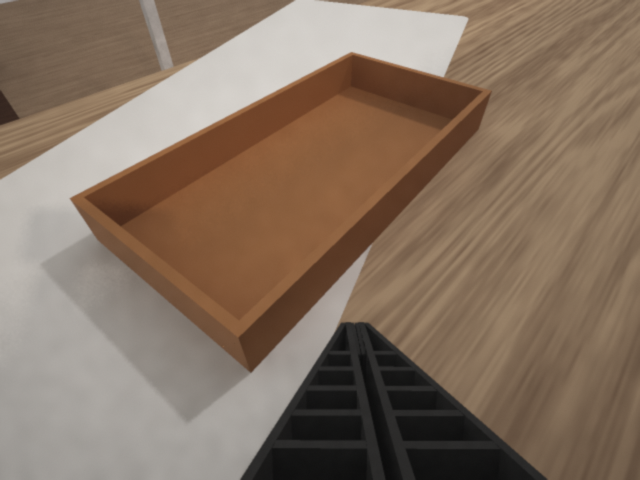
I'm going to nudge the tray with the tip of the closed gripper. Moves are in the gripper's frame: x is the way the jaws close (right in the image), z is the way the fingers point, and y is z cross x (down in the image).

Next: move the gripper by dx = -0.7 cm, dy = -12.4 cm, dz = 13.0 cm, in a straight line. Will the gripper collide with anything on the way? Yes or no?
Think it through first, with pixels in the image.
Path of the gripper's tip: (354, 341) to (327, 57)
Height above the table: 1.4 cm to 3.5 cm
After 3.0 cm, a finger hits the tray at (335, 246).
Answer: Yes

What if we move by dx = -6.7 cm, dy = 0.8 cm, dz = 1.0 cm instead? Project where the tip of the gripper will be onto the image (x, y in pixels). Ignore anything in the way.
(161, 349)

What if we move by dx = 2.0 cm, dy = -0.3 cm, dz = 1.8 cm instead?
(403, 310)

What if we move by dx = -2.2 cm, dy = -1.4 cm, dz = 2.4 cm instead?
(291, 279)
